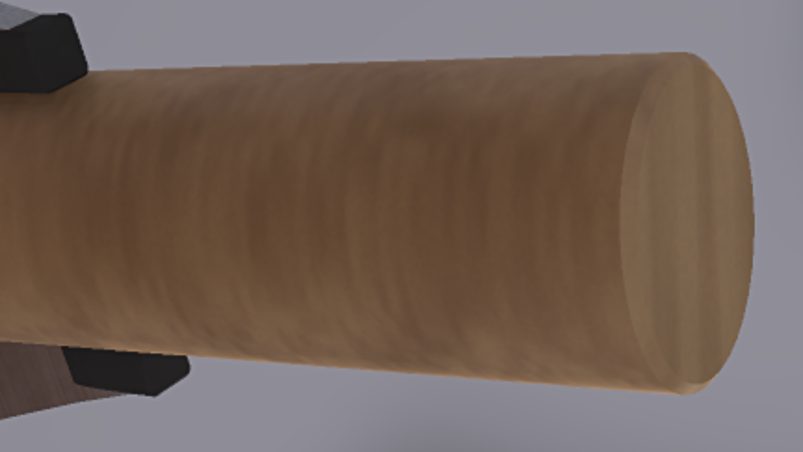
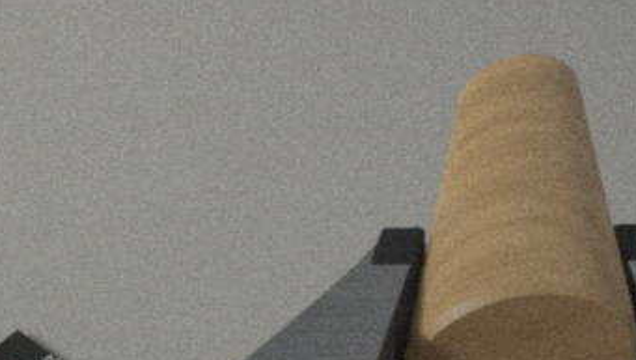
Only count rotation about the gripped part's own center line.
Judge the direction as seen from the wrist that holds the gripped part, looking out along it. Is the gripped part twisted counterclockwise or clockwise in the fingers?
Counterclockwise

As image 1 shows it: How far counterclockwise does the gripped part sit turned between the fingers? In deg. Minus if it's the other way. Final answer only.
-20

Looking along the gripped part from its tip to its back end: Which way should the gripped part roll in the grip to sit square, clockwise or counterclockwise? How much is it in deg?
Counterclockwise, 20°

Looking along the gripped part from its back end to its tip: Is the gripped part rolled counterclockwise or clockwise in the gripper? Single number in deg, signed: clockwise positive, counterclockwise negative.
-20
